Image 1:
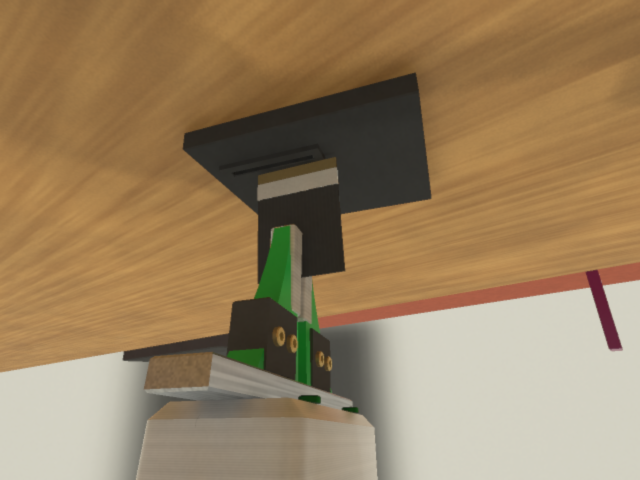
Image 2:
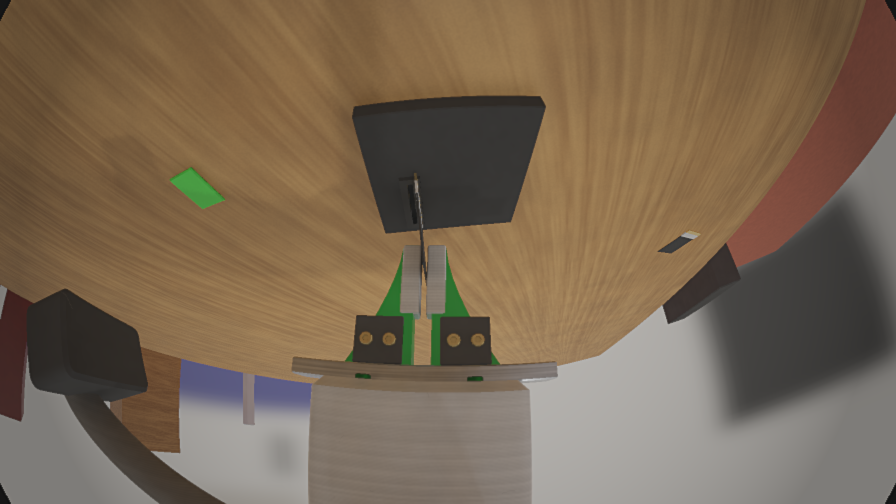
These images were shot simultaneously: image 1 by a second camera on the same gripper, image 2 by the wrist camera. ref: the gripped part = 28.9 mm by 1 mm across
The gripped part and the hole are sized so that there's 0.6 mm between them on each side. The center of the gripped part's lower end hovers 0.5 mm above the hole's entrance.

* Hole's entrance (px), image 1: (271, 166)
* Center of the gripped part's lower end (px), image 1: (295, 167)
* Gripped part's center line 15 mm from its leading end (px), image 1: (297, 205)
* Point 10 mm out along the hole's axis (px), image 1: (271, 191)
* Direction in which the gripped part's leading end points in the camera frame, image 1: [-0.05, -0.93, 0.37]
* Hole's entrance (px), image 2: (412, 206)
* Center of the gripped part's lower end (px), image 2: (418, 195)
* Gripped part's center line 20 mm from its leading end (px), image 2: (421, 234)
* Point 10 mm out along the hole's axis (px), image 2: (414, 224)
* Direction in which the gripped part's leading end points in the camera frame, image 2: [-0.12, -0.87, 0.48]
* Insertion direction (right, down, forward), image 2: [-0.11, -0.88, 0.46]
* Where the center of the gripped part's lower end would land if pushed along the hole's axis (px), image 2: (418, 195)
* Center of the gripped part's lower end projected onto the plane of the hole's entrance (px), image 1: (295, 166)

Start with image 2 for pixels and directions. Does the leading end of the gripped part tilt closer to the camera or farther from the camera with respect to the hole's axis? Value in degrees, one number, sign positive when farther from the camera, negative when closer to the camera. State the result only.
+1

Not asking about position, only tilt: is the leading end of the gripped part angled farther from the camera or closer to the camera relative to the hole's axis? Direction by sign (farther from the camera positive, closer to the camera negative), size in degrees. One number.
+1

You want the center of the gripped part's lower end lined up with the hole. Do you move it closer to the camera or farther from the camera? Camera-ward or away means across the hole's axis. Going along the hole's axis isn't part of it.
Farther

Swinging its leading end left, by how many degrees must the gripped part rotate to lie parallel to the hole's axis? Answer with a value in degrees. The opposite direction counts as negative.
0

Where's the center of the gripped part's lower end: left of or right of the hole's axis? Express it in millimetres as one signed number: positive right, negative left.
+2.6

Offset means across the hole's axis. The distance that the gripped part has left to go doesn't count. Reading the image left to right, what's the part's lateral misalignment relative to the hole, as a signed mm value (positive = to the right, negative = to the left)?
+2.6 mm

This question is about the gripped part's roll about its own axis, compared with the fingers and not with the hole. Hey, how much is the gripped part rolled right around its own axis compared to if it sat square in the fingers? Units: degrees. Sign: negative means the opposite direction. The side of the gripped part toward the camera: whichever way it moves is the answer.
0

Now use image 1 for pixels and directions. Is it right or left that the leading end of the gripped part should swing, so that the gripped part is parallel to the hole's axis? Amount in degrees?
1 degree right
